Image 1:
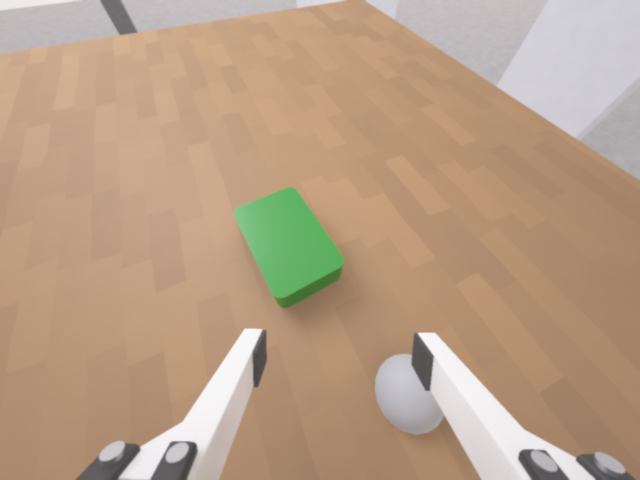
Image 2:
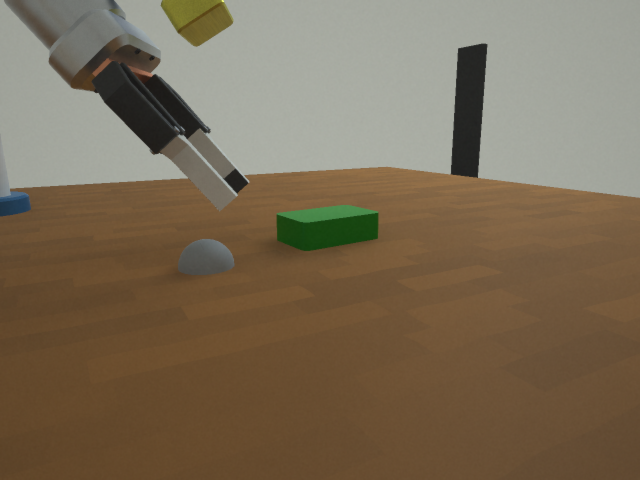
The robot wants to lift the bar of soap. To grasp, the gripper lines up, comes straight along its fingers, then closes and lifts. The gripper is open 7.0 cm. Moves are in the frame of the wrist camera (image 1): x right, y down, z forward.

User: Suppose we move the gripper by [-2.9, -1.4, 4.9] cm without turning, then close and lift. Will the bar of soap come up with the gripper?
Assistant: No

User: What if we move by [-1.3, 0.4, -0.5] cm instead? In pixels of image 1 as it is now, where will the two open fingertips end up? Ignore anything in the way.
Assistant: [235, 359] and [388, 362]

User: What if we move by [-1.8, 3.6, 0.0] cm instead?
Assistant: [228, 419] and [373, 422]

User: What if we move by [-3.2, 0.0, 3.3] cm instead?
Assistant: [226, 321] and [339, 324]

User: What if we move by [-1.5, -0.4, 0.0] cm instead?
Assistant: [234, 337] and [380, 340]

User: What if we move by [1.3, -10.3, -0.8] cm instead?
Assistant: [291, 123] and [447, 126]

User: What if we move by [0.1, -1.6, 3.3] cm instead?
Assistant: [280, 295] and [393, 298]

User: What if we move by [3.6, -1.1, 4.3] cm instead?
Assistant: [335, 300] and [442, 302]
